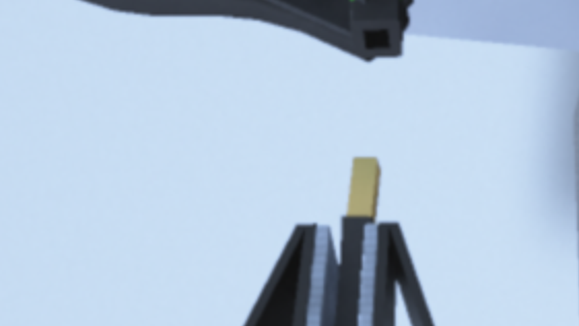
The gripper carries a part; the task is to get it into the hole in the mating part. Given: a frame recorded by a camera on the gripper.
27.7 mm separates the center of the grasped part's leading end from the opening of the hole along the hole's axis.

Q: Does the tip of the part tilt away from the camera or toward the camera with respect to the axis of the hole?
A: Toward
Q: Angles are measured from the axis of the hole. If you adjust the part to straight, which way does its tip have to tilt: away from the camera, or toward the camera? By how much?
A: Away from the camera, 9.9 degrees
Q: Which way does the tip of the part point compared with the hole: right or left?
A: Right
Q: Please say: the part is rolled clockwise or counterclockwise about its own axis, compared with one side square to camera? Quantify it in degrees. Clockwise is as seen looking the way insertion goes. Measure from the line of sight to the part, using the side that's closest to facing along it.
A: Can't tell exactly from this view: somewhere between 6.0 degrees counterclockwise and 35.0 degrees counterclockwise. I'd look again from closer, or from another side.
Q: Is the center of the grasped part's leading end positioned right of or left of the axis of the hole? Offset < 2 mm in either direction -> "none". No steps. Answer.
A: none
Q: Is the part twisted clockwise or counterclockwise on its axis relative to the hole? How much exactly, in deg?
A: Hard to tell from this view: somewhere between 21.0 degrees clockwise and 7.0 degrees counterclockwise. I'd look again from closer, or from another side.
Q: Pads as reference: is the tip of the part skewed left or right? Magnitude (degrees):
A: 3.7 degrees right
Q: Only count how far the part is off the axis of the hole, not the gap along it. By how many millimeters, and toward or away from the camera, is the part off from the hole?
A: 1.2 mm away from the camera.
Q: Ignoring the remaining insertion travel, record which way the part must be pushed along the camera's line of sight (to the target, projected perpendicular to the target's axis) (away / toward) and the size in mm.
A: Toward, 1.2 mm
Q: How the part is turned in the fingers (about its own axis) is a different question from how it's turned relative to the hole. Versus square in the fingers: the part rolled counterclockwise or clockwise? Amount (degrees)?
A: Can't tell exactly from this view: somewhere between 14.0 degrees clockwise and 15.0 degrees counterclockwise. A closer look or another angle would help.
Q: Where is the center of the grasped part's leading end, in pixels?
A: (367, 163)
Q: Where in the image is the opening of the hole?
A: (376, 39)
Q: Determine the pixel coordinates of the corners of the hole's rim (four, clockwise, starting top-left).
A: (362, 29), (388, 29), (390, 48), (365, 49)
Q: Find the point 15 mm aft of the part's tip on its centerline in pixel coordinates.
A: (358, 246)
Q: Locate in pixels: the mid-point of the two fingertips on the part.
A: (353, 252)
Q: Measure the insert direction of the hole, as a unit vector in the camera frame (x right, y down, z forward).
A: [-0.01, -0.84, 0.54]
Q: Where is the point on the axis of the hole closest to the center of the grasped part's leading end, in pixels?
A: (369, 158)
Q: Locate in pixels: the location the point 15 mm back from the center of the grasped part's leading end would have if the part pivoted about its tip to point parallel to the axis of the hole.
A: (362, 238)
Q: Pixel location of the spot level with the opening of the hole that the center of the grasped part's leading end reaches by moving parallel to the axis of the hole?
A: (374, 44)
